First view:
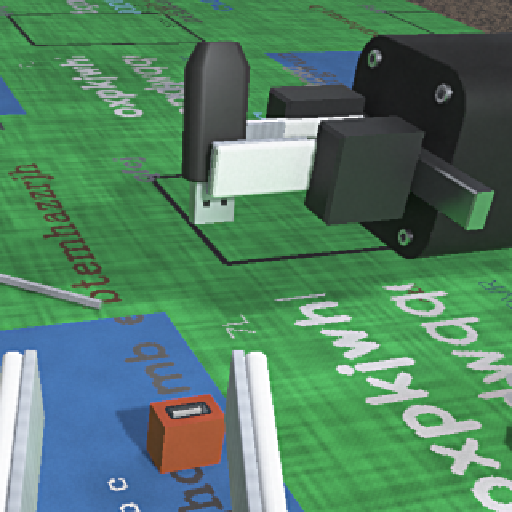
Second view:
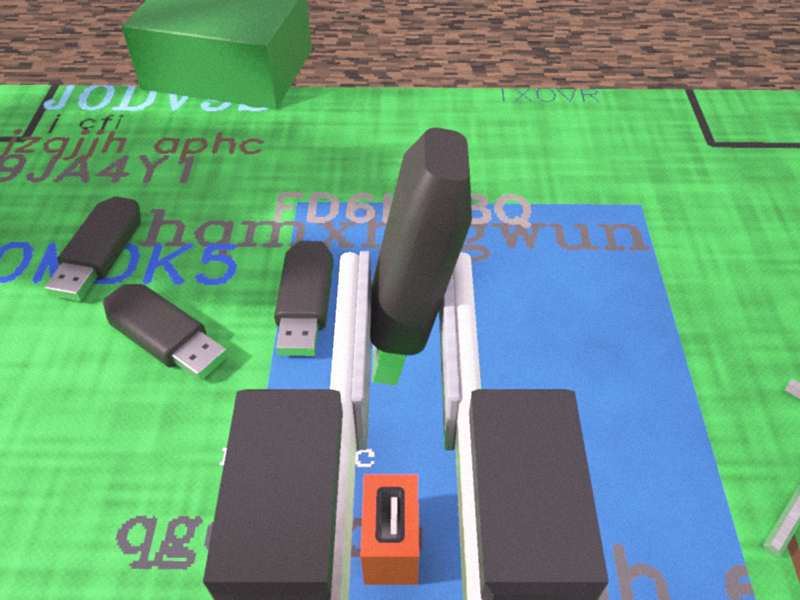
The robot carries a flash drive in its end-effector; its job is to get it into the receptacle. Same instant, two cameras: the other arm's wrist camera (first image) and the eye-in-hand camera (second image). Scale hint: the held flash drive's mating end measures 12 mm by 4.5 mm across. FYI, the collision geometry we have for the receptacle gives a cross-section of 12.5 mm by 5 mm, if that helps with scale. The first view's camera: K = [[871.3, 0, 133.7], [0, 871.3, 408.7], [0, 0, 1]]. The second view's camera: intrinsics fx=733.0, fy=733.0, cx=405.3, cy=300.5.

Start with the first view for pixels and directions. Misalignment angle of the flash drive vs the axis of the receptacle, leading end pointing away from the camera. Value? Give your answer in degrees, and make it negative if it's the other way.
-10
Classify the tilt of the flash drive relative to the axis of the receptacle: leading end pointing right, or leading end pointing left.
Right
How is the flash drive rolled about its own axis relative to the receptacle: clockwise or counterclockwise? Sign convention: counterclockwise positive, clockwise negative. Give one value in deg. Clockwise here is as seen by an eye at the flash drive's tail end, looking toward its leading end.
0
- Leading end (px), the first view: (211, 221)
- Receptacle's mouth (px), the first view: (188, 410)
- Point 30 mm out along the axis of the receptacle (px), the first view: (197, 331)
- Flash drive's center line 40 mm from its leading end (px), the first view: (217, 69)
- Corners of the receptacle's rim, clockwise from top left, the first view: (167, 408), (202, 403), (208, 411), (173, 417)
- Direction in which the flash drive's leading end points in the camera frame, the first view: [0.00, 0.90, 0.43]
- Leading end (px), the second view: (385, 356)
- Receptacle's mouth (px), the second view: (390, 514)
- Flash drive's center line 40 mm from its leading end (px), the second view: (435, 190)
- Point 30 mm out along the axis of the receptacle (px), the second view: (388, 454)
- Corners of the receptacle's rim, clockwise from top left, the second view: (380, 490), (400, 490), (400, 538), (379, 538)
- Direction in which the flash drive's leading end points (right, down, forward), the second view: [-0.20, 0.63, 0.75]
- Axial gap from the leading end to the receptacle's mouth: 65.6 mm
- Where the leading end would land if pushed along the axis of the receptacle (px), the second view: (390, 513)
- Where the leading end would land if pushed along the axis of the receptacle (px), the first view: (188, 410)
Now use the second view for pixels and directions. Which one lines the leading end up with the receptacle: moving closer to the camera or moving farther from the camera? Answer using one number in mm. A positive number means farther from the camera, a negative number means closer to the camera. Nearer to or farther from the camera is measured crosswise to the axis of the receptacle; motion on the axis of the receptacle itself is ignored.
0.0
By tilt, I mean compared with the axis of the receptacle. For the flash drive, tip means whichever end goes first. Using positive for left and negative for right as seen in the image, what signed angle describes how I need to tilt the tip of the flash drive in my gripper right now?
-11°
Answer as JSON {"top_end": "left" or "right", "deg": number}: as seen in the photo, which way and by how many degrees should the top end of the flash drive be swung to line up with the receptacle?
{"top_end": "left", "deg": 11}
